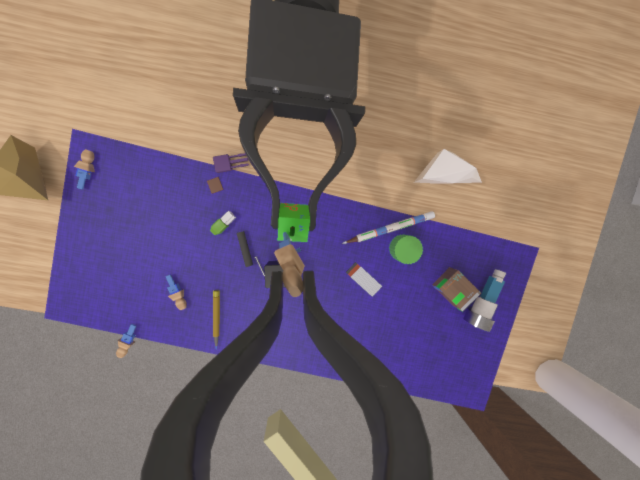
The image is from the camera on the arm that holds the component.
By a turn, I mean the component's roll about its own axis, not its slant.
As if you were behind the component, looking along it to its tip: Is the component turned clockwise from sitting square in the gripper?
no
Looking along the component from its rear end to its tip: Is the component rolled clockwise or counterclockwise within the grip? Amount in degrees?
25° counterclockwise
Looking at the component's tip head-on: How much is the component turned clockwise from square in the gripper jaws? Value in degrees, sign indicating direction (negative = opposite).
25
